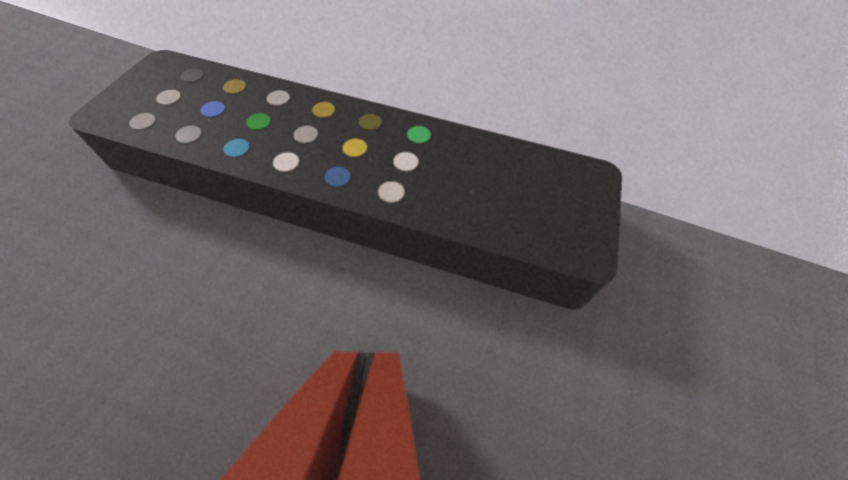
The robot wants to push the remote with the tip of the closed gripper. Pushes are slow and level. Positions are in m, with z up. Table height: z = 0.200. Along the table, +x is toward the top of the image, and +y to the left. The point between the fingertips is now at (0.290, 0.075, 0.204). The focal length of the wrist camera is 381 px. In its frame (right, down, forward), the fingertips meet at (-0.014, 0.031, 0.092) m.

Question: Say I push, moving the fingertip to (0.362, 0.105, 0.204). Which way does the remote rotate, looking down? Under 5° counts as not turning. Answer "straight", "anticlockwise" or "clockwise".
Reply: clockwise

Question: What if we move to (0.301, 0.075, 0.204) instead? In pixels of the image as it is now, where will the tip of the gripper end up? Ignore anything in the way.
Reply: (370, 324)

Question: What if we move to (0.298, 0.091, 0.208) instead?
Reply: (300, 331)
